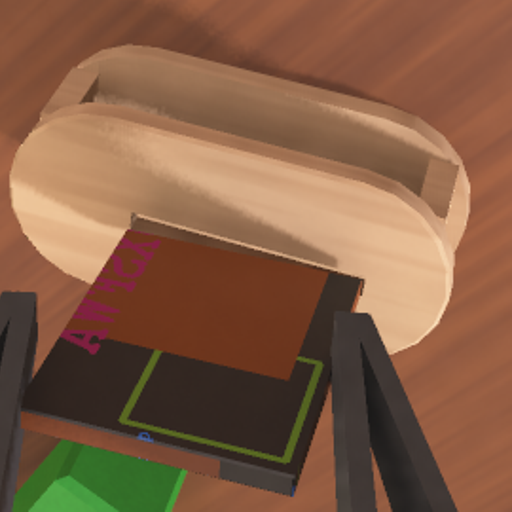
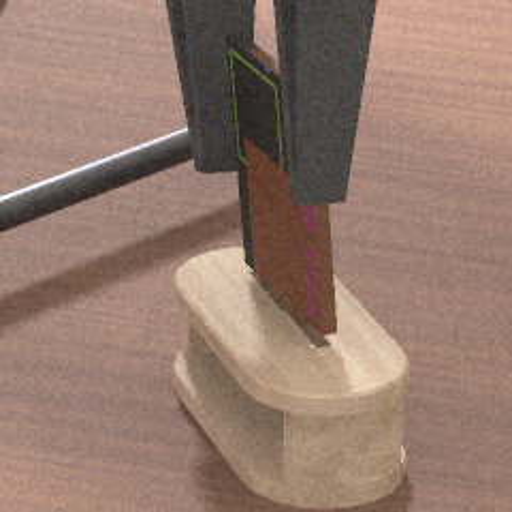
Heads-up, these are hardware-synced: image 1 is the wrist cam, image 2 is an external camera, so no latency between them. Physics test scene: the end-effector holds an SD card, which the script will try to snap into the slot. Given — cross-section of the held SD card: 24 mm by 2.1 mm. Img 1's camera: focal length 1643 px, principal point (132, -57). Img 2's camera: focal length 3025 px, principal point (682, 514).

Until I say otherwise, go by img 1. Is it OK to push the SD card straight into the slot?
No. Swing the SD card's back end 5° away from the camera, pivoting on its leading end. Turn it 4° clockwise, as seen from its back end. Then guide it straight in.
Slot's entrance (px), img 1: (245, 253)
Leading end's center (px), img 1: (241, 261)
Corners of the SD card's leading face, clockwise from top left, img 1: (127, 228), (362, 278), (359, 296), (126, 246)
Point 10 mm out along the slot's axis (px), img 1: (220, 312)
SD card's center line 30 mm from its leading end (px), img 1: (157, 437)
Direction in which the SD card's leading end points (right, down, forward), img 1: [0.29, -0.31, 0.90]
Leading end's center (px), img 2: (290, 297)
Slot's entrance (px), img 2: (289, 307)
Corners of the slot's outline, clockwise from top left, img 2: (248, 271), (265, 269), (332, 345), (314, 348)
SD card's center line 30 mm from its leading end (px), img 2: (273, 79)
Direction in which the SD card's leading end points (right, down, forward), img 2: [0.00, 0.86, 0.52]
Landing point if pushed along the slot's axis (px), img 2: (290, 307)
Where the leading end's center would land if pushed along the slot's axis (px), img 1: (245, 254)
